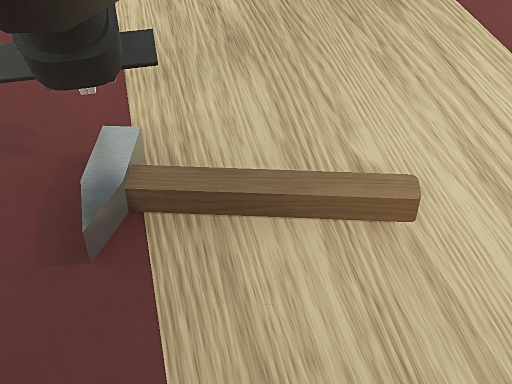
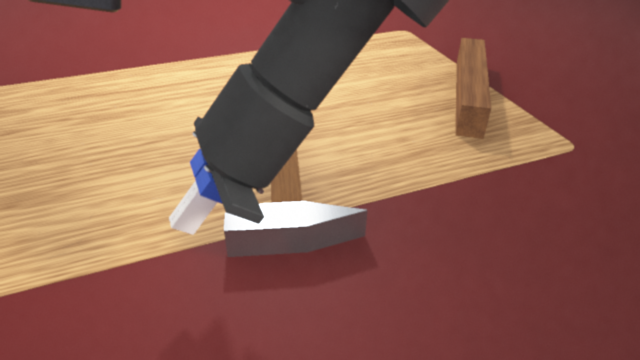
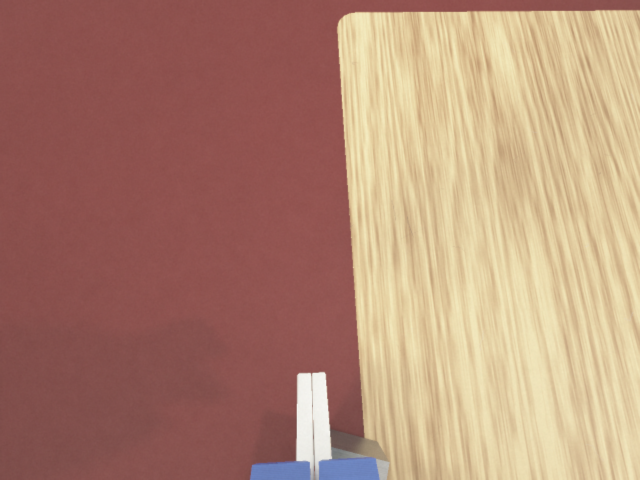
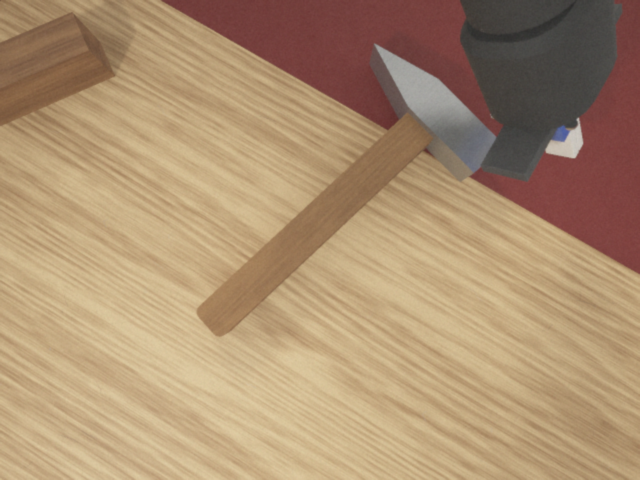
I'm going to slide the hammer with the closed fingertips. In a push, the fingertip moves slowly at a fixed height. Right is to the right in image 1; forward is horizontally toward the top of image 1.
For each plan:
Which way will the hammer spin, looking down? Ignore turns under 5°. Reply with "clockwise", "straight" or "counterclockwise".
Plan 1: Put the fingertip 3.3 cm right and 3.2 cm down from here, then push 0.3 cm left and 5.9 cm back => straight
